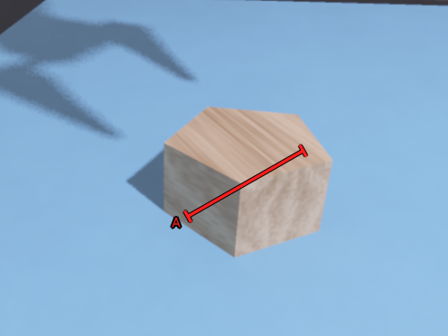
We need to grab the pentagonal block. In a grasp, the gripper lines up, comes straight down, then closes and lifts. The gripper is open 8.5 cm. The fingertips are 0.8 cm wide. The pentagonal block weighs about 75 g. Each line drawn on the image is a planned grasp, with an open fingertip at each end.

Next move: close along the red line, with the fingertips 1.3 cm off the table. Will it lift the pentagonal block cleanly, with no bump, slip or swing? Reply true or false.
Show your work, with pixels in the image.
Open fingertips: [187, 216] and [303, 150]
Way in: clear.
The fingers overlap it by 2.4 cm from their tips.
Width at the pads: 6.7 cm
Once gripped, the pads press on it head-on.
Weight: about 75 g
Center of mass: [244, 173], 0.4 cm horizontally from the middle of where it's gripped
The pads can hold that.
Answer: true
